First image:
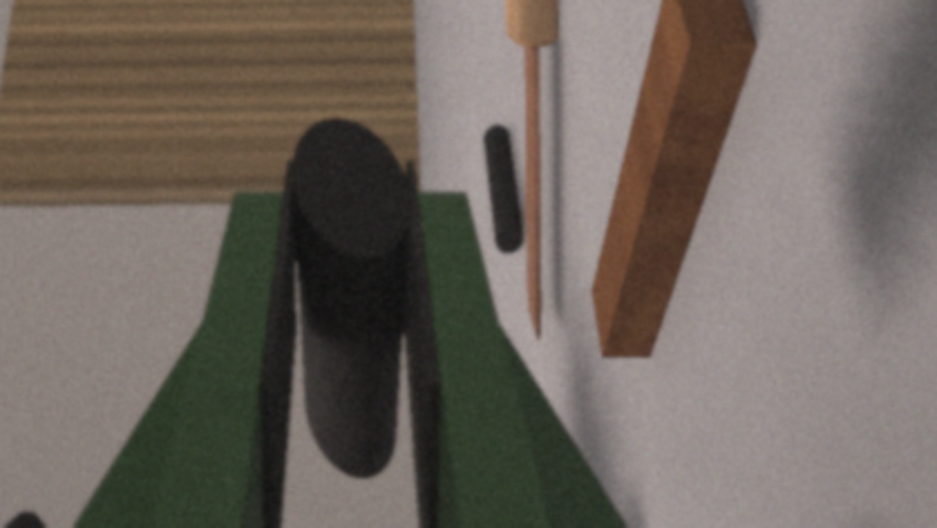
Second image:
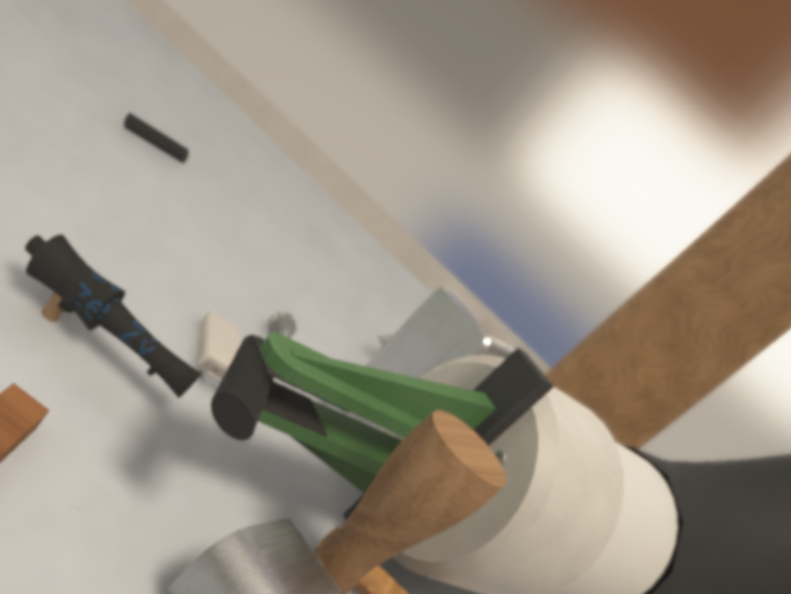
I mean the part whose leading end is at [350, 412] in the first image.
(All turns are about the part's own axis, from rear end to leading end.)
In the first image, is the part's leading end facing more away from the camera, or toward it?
Away
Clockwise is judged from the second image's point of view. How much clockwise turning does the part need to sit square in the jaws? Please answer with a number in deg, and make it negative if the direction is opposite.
-19.5
